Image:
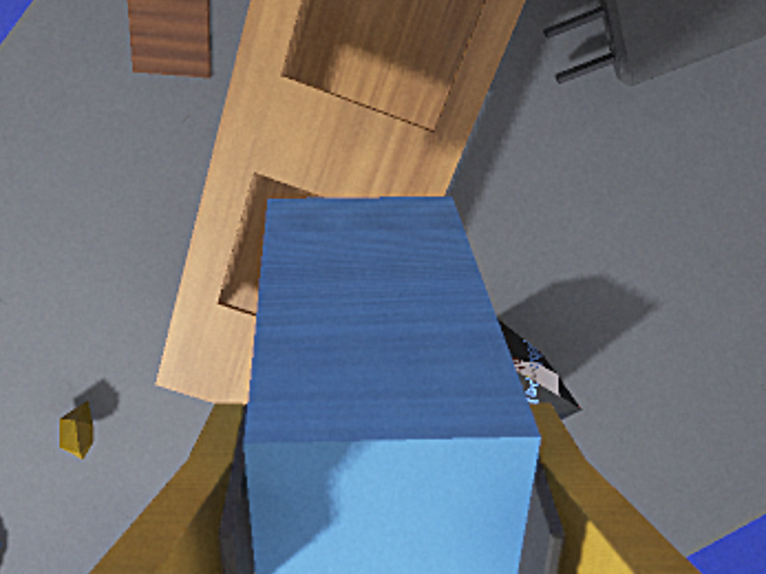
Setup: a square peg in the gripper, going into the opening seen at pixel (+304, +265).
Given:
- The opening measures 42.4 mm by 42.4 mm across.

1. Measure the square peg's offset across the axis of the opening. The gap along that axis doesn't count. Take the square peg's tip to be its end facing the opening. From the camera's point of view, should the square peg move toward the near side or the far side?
Toward the far side.

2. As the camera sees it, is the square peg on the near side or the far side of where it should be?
the near side

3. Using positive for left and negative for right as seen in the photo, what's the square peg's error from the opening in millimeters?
-14.8 mm

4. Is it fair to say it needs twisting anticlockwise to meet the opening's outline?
No

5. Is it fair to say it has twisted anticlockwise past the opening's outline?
Yes

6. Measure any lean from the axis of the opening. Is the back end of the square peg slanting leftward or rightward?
It slants rightward.

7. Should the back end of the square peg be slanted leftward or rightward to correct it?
It should be slanted leftward.
